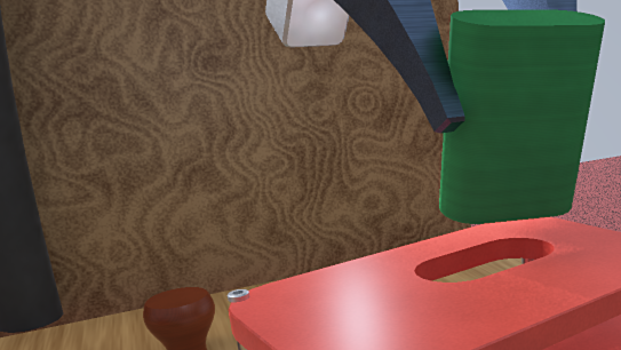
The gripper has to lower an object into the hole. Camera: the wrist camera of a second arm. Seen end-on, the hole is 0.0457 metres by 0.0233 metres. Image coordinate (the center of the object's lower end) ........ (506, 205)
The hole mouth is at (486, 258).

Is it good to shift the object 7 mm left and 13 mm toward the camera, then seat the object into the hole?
Not yet. Tilt the object's upper end 8 deg left and 13 deg away from the camera, pivoting on its lower end. Twist it 19 deg counterclockwise, as seen from its upper end. Then make that move, and push it straight in.
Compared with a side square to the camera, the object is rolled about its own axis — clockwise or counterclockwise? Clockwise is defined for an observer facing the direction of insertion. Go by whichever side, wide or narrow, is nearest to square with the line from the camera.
counterclockwise
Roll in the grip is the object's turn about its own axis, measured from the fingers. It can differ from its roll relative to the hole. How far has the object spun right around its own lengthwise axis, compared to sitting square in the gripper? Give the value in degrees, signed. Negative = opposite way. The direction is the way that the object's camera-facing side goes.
-16
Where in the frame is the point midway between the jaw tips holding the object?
(518, 118)
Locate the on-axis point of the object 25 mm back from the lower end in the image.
(515, 126)
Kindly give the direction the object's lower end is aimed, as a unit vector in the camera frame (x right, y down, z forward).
[-0.06, 0.86, 0.51]
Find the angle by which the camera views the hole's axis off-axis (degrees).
72 deg
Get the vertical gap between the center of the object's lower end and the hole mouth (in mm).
12 mm
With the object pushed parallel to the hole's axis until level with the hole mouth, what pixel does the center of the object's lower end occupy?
(507, 243)
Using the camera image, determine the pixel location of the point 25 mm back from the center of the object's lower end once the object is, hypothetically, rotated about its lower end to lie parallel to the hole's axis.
(503, 121)
